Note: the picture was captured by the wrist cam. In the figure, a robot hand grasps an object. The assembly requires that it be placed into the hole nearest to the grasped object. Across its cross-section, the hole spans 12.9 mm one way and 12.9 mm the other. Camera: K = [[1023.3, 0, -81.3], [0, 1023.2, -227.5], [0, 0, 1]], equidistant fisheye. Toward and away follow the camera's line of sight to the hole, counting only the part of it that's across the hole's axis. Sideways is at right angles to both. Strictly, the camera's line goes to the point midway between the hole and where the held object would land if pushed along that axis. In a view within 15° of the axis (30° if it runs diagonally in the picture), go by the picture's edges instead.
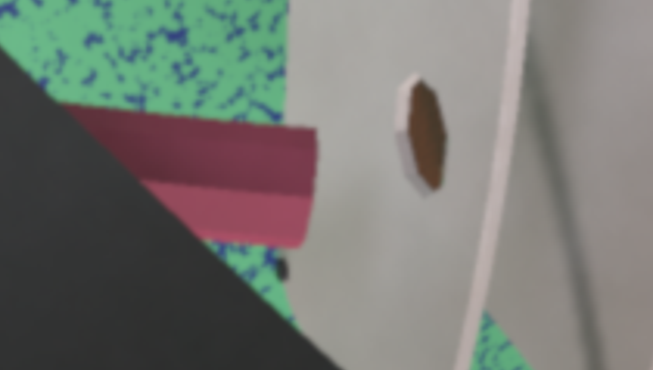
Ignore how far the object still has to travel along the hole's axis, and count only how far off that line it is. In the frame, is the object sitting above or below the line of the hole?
Below
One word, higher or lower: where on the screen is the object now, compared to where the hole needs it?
lower
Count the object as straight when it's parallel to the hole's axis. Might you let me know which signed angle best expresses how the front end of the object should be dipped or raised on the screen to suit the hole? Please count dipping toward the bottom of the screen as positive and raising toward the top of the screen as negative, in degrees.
-15°
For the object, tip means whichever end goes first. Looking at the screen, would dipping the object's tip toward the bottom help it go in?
No
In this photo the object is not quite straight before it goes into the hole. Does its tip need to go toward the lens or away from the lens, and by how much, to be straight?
Away from the lens, 12°
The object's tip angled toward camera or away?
toward
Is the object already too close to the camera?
Yes
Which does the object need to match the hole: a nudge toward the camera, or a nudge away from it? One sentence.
It needs a nudge away from the camera.
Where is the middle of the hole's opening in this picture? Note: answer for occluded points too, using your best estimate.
(420, 136)
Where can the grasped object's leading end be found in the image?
(308, 188)
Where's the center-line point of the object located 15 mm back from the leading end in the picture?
(163, 174)
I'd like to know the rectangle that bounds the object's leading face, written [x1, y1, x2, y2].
[298, 129, 318, 247]
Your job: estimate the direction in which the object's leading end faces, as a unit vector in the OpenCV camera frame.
[0.95, 0.07, -0.30]
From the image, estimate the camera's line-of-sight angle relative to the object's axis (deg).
83°
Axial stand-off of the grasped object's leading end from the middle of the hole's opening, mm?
14.0 mm
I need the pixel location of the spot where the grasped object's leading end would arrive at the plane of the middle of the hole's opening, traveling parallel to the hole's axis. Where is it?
(429, 164)
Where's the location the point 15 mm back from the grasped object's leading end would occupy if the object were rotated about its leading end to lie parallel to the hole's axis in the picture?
(165, 211)
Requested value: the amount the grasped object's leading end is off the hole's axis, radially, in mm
3.5 mm
